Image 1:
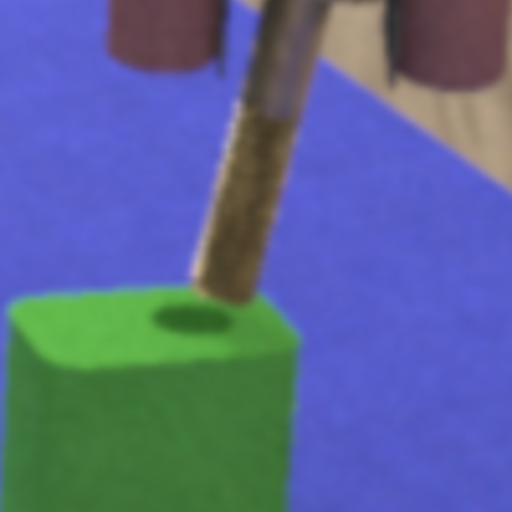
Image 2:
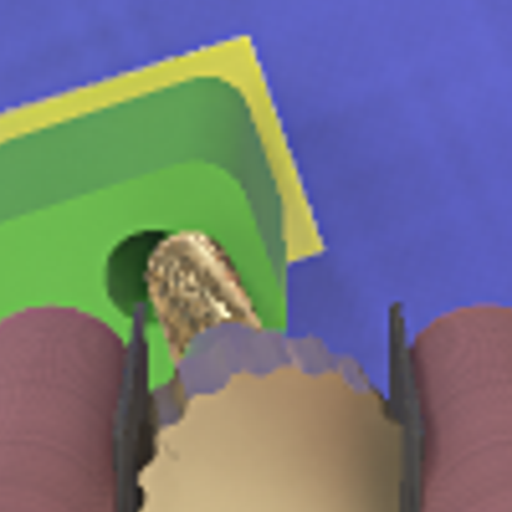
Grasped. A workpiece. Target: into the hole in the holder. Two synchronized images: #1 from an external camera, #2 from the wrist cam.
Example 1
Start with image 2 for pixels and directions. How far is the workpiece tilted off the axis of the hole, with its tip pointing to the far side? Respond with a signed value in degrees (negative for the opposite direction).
3
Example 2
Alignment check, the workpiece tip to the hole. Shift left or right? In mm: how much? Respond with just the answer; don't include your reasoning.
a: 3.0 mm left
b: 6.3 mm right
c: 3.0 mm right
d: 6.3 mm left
a
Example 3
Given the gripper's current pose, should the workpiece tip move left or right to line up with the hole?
Left
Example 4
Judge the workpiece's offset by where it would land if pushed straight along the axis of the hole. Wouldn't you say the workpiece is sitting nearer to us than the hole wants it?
Yes
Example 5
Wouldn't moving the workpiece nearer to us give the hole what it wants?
No
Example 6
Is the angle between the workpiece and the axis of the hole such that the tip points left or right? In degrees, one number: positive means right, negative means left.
-10
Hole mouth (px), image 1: (192, 319)
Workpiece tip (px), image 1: (222, 293)
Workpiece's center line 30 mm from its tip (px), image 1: (285, 50)
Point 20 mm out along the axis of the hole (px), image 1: (203, 156)
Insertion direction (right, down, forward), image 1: [-0.08, 0.92, 0.39]
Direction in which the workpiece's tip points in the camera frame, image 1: [-0.25, 0.91, 0.34]
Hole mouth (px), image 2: (155, 278)
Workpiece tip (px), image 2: (188, 271)
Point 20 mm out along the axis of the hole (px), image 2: (140, 367)
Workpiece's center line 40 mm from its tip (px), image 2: (262, 458)
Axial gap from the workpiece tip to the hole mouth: 2.7 mm
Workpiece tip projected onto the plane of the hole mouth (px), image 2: (189, 260)
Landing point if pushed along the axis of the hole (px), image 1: (220, 315)
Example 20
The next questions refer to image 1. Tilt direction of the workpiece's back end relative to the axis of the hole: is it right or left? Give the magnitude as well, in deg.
Right, 10°
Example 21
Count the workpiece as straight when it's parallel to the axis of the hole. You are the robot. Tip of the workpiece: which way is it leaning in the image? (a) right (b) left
b
